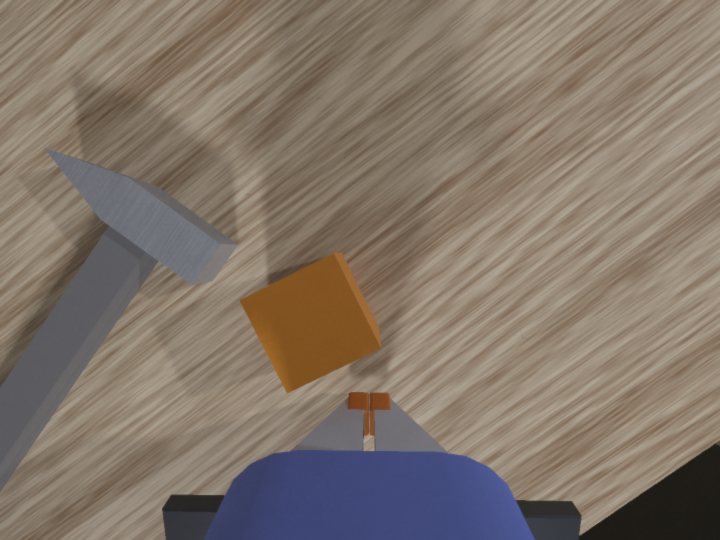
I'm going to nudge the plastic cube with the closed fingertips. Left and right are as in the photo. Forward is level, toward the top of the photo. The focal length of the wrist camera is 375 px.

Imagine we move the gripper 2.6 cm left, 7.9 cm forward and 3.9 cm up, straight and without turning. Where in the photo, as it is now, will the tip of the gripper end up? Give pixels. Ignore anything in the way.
(292, 221)

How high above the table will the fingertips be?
4.8 cm

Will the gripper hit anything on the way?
Yes.
